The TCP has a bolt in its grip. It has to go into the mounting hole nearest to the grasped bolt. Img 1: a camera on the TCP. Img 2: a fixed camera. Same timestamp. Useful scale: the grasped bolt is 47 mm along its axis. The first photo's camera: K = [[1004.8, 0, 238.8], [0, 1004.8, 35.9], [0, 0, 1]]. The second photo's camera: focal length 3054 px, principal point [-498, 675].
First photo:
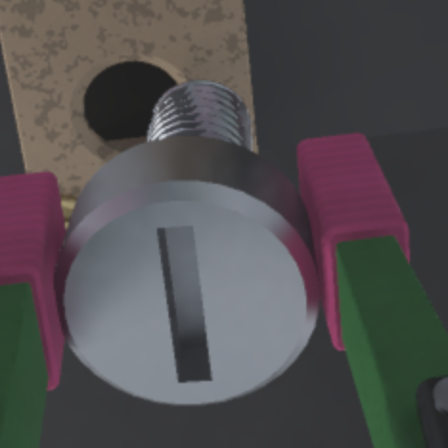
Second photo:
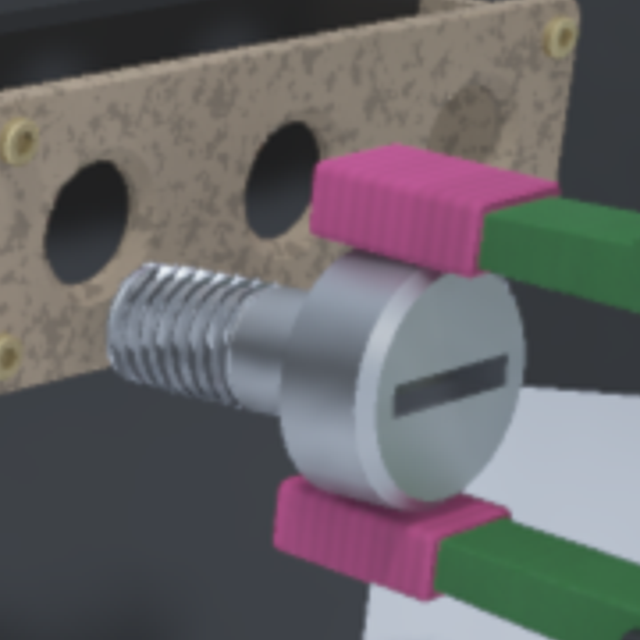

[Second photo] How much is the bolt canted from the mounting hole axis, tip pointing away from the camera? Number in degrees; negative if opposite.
0.9
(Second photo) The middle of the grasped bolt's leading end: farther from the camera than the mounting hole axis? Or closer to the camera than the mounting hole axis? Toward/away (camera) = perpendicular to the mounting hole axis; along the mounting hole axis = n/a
farther
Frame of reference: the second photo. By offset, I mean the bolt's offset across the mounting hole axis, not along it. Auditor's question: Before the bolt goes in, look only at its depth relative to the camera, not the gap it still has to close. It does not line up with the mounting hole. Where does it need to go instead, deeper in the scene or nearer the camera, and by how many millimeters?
Nearer the camera, 4.4 mm
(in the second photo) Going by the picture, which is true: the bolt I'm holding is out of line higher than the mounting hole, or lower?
lower
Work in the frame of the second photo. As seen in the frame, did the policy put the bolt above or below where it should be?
Below
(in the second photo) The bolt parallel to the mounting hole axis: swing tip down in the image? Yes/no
no
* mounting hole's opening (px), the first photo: [133, 111]
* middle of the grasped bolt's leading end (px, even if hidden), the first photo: [201, 123]
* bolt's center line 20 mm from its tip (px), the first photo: [195, 187]
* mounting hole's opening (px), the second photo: [100, 227]
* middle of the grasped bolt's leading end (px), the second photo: [144, 322]
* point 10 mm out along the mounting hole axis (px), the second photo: [158, 244]
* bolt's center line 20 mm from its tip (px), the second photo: [268, 348]
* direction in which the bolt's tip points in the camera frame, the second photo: [-0.59, -0.24, 0.77]
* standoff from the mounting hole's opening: 8.4 mm
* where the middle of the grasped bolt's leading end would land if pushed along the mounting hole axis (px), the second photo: [96, 306]
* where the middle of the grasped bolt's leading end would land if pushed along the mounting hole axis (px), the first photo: [198, 100]
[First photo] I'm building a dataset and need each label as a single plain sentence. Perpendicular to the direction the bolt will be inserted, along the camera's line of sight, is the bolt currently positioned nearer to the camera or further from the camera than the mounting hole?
It is positioned nearer to the camera.
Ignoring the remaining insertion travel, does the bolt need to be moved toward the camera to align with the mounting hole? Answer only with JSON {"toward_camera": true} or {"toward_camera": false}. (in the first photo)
{"toward_camera": false}
